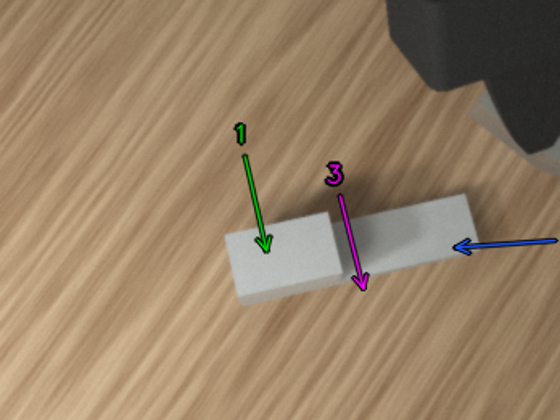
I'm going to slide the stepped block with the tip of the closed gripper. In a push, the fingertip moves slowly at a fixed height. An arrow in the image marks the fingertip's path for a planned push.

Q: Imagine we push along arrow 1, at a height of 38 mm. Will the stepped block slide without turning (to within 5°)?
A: No.
